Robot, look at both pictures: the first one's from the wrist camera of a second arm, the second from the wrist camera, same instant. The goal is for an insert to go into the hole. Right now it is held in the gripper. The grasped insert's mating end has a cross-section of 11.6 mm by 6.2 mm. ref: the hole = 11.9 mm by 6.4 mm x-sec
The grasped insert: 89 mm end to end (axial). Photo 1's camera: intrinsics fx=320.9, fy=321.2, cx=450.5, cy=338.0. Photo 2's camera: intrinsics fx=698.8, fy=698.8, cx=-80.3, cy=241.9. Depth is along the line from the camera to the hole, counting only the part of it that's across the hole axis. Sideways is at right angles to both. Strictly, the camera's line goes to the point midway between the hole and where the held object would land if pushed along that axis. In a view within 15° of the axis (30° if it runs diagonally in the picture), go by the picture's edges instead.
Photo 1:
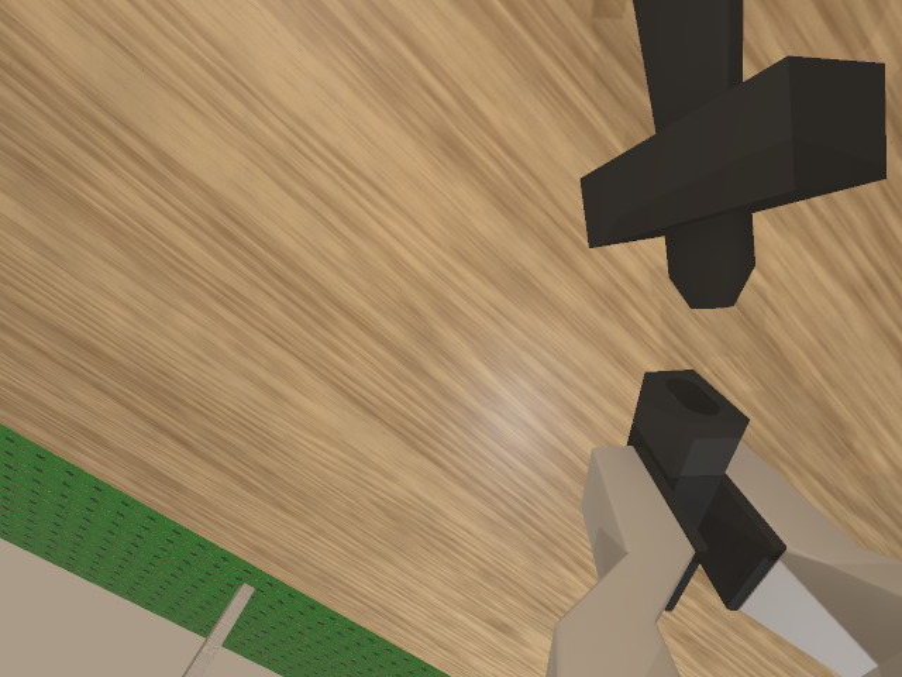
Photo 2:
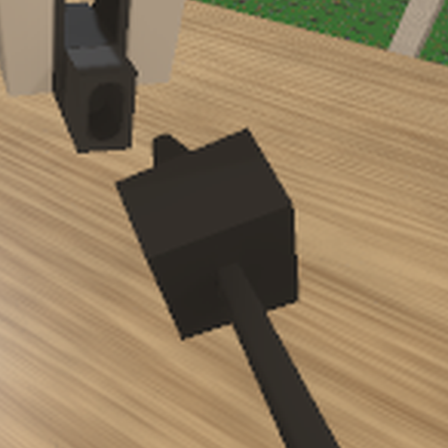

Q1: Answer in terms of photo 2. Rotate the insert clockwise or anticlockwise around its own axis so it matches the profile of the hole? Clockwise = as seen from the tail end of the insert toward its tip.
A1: Clockwise
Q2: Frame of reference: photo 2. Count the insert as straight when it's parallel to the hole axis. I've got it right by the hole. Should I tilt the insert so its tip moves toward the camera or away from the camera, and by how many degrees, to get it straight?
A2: Tip away from the camera, 22°
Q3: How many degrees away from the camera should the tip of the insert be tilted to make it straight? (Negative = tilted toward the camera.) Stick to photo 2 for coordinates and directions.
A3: 22°
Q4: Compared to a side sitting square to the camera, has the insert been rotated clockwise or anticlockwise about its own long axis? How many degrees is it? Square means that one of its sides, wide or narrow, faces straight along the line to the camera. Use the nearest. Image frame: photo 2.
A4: 5° clockwise
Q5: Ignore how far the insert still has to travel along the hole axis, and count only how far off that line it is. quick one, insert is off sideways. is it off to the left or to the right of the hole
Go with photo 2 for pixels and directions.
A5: to the right
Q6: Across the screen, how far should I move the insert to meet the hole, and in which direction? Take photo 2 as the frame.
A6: 5.4 mm to the left
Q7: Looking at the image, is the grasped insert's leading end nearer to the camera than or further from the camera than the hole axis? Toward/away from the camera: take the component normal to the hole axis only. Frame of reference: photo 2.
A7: Nearer
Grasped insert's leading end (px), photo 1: [711, 307]
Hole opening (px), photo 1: [691, 393]
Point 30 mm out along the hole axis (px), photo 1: [744, 240]
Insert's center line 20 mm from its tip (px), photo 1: [700, 179]
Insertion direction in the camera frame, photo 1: [0.08, 0.88, 0.48]
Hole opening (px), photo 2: [106, 113]
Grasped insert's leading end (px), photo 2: [163, 145]
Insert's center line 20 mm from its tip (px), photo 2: [211, 244]
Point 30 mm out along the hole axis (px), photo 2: [150, 194]
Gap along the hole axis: 20.5 mm
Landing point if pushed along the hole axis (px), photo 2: [131, 95]
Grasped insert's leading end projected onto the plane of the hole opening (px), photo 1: [679, 405]
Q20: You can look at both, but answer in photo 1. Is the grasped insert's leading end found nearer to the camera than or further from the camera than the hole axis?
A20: Nearer
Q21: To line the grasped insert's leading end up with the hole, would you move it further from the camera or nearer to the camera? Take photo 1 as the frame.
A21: Further
